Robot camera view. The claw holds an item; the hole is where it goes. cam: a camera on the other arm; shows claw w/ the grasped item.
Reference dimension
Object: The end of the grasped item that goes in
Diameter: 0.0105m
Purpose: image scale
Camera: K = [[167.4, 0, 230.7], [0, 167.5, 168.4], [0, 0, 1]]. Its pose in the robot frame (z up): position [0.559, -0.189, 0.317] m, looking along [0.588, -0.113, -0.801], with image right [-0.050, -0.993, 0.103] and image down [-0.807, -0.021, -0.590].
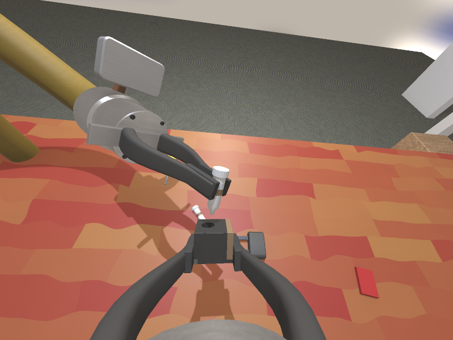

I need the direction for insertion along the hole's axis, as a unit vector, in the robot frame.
[-0.76, 0.00, -0.65]

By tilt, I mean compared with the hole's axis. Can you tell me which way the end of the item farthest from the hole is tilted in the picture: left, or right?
Right

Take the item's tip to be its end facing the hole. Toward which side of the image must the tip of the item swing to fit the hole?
Right

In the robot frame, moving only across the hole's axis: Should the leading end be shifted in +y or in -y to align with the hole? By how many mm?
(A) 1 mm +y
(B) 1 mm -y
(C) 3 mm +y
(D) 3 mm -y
C

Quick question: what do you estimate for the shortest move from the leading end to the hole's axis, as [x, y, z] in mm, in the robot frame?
[1.5, 2.7, -1.7]

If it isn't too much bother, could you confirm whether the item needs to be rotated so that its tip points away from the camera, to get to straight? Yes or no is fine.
No

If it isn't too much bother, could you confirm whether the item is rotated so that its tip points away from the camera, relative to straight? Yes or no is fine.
Yes

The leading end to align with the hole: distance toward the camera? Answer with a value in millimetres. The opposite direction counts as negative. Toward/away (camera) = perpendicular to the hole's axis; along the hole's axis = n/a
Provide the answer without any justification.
-2

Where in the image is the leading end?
(211, 214)

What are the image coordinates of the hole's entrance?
(207, 225)

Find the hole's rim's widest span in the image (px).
13

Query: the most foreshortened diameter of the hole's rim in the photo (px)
5

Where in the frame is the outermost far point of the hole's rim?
(208, 222)

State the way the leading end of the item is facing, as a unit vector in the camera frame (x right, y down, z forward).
[-0.22, 0.94, 0.26]

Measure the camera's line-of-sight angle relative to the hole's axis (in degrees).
67

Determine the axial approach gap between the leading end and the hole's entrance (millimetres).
10

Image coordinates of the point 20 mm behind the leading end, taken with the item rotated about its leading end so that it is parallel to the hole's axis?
(211, 191)

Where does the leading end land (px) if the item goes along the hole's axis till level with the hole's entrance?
(211, 226)
